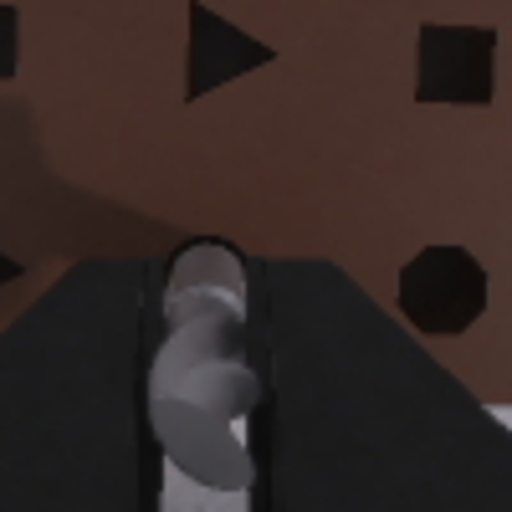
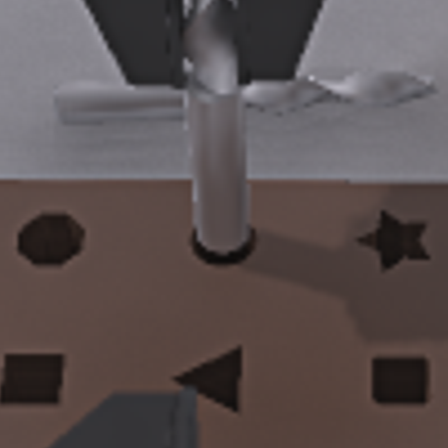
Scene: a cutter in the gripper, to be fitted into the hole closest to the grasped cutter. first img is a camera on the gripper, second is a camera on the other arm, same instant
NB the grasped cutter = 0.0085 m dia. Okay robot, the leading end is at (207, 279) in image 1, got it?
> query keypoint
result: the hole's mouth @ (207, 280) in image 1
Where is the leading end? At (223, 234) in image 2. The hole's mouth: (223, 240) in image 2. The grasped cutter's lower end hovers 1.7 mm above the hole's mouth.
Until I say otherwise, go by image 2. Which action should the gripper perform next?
It's lined up and straight, so push it straight in.
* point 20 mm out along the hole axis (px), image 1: (207, 305)
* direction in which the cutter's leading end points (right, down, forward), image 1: [0.01, -0.05, 1.00]
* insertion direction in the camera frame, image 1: [0.00, -0.05, 1.00]
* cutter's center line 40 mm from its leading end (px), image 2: (211, 55)
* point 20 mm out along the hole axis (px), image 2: (217, 158)
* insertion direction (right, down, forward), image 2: [-0.01, 0.59, 0.81]
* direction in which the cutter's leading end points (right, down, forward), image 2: [-0.01, 0.59, 0.81]
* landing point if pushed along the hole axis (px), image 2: (223, 241)
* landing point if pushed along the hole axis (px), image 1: (207, 277)
